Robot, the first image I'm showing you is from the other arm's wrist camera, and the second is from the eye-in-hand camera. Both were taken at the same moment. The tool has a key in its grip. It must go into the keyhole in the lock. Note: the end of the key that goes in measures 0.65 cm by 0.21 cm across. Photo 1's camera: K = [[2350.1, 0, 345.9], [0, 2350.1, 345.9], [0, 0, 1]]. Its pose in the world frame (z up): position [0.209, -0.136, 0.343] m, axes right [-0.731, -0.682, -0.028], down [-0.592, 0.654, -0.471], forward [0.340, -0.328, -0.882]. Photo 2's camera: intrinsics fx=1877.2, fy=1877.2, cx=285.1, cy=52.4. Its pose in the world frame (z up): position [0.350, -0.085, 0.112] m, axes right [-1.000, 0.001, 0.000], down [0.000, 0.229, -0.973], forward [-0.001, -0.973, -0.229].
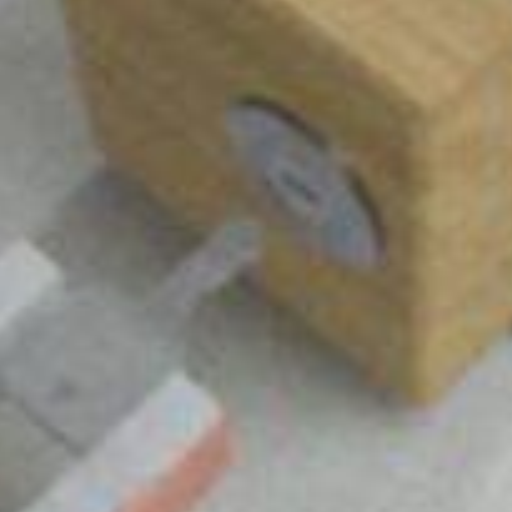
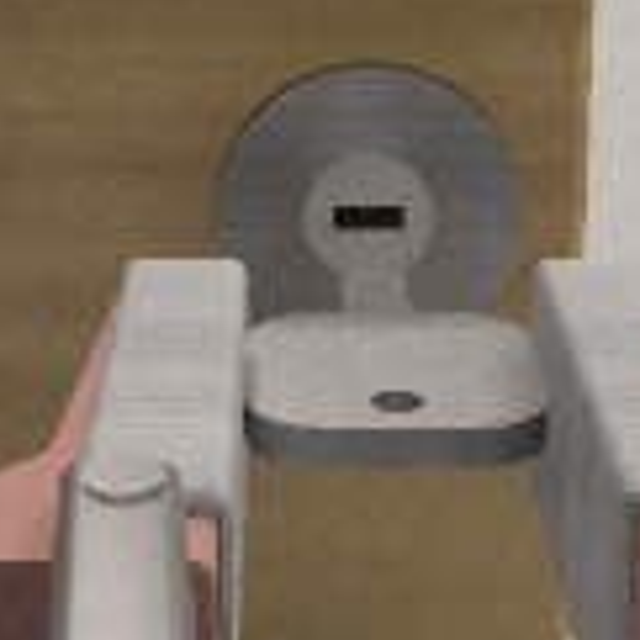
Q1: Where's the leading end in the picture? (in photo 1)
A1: [260, 224]

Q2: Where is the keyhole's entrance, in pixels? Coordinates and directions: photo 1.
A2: [299, 188]

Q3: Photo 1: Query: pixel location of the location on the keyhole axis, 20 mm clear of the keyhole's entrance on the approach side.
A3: [202, 277]

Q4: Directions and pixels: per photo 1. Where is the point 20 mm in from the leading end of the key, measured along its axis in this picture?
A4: [161, 314]

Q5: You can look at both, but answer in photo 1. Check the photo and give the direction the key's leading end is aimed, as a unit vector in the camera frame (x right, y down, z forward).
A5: [0.68, -0.65, 0.33]

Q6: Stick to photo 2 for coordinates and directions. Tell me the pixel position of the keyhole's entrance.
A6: [368, 217]

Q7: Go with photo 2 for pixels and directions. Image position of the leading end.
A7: [372, 245]

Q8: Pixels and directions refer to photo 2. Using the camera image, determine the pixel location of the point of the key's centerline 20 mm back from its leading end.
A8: [383, 326]

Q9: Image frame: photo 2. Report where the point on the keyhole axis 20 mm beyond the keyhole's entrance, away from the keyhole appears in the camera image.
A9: [379, 291]

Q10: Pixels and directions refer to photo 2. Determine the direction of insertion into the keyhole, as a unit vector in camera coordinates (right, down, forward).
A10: [0.00, -0.23, 0.97]

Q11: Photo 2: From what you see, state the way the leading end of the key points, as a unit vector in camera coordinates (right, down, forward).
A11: [0.00, -0.23, 0.97]

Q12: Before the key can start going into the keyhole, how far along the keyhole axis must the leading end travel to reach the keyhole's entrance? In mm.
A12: 8.2 mm

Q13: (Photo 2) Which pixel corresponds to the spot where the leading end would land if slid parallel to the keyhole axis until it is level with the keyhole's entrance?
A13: [368, 217]

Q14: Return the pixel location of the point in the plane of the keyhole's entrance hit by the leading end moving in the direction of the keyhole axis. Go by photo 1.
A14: [299, 188]
